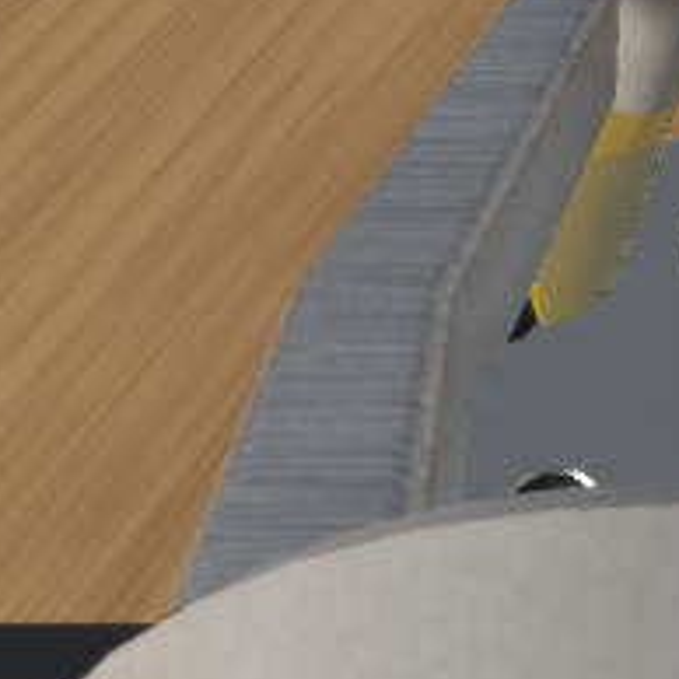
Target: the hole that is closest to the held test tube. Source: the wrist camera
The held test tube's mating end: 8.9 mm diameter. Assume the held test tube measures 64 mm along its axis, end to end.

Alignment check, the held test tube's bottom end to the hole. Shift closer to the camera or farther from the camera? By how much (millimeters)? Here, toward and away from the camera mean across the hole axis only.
closer, 0.4 mm
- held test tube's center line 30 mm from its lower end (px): x=627, y=87
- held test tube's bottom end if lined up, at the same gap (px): x=540, y=323
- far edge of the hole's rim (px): x=550, y=471
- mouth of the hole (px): x=553, y=513
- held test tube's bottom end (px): x=549, y=318
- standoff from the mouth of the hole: 30.2 mm
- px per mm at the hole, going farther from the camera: 9.2
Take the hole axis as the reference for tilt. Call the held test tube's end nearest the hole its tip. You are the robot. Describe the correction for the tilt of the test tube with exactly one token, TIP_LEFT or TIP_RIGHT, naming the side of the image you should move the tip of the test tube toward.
TIP_RIGHT
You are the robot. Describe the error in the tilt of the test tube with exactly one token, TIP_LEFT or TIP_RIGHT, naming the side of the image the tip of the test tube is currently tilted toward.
TIP_LEFT
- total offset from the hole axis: 0.9 mm
